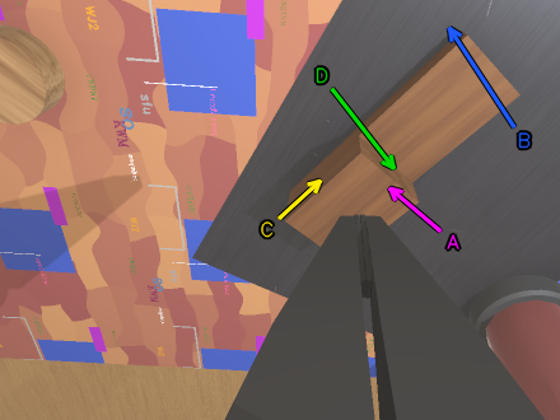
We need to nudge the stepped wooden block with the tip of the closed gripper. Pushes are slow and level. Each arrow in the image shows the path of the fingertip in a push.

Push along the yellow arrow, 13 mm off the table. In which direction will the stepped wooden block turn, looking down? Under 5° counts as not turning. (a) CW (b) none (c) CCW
a
